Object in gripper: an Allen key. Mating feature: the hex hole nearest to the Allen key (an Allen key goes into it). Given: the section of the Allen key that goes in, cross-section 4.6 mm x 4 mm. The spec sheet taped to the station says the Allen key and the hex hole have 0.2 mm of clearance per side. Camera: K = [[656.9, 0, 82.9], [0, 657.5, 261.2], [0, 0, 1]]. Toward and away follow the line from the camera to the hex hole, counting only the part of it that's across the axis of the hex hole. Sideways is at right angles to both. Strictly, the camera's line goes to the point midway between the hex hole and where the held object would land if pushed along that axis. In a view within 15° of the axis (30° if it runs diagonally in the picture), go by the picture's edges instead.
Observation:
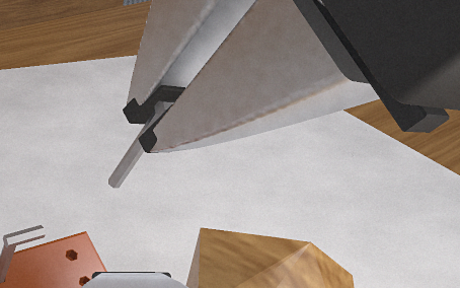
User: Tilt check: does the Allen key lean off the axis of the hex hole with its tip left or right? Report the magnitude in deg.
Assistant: Left, 6°
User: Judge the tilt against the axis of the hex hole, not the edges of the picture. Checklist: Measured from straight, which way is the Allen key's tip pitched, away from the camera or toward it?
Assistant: The tip is pitched 15° toward the camera.
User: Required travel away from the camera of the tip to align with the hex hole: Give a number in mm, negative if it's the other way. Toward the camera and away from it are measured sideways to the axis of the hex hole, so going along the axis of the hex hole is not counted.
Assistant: -2.1
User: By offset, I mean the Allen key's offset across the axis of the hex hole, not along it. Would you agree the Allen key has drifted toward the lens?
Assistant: No
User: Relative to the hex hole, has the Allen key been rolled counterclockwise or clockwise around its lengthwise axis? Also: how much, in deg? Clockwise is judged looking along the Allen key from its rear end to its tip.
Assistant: 0°
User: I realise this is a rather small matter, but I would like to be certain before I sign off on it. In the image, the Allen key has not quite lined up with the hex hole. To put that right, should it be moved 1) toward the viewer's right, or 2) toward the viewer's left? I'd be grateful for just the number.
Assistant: 2
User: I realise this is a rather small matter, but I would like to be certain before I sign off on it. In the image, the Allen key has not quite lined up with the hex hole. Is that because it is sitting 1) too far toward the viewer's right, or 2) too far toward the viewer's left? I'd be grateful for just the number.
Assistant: 1
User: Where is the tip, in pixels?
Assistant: [113, 184]
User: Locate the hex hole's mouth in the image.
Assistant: [71, 255]
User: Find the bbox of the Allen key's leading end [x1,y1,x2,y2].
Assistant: [107, 179, 118, 188]
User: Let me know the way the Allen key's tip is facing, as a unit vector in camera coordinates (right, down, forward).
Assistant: [-0.44, 0.61, 0.67]
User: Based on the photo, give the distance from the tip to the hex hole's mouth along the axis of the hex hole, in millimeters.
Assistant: 48.0 mm
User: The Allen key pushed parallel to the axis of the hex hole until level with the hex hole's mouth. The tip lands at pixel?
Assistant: [77, 253]
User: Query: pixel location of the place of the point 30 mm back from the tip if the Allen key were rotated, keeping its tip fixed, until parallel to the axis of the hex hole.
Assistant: [143, 126]
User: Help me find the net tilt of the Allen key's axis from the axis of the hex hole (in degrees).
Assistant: 16°
